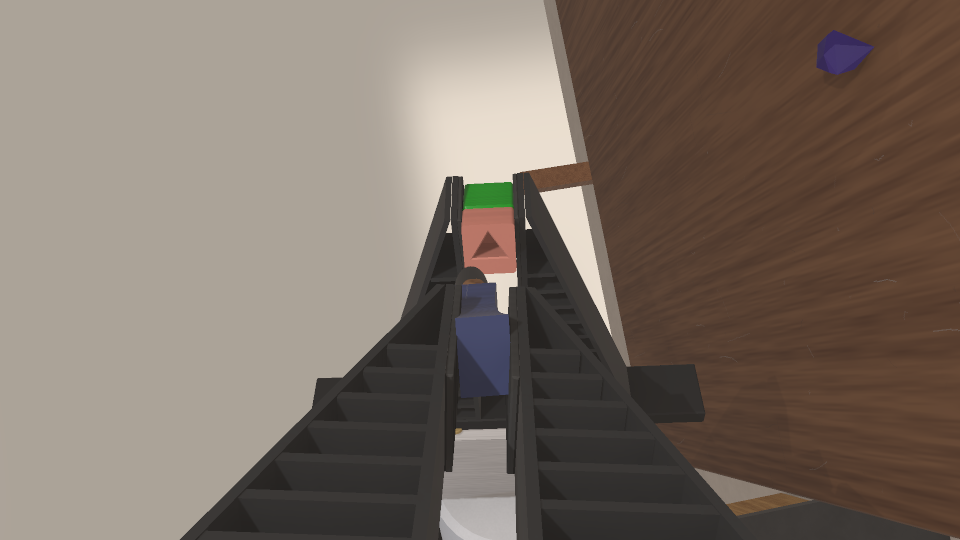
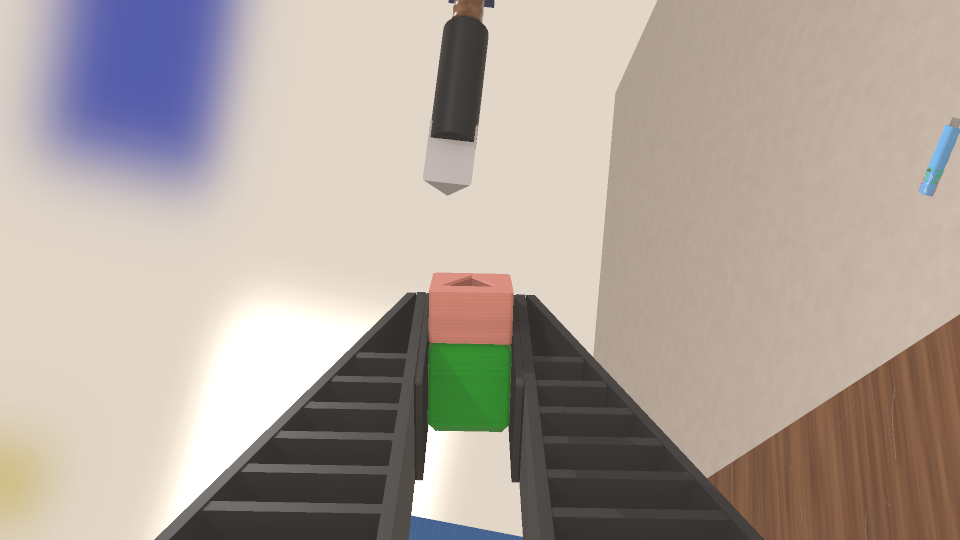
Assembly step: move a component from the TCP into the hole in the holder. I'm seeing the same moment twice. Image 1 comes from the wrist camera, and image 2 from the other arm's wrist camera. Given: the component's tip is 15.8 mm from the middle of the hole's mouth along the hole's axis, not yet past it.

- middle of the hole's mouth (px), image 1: (489, 249)
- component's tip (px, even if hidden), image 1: (470, 284)
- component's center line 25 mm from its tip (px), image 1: (474, 304)
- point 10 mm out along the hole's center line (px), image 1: (489, 271)
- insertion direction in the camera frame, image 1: [0.02, -0.55, 0.83]
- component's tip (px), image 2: (447, 187)
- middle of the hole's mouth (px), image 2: (471, 282)
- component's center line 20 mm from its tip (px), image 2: (460, 76)
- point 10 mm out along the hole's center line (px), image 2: (472, 223)
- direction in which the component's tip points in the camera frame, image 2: [-0.11, 0.97, -0.23]
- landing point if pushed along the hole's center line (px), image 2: (445, 281)
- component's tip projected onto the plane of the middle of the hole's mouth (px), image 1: (472, 249)

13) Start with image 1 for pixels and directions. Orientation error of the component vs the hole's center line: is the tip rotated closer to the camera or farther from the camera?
farther

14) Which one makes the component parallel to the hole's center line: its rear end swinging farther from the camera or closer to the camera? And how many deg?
25° farther

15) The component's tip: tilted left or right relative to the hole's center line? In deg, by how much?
3° left
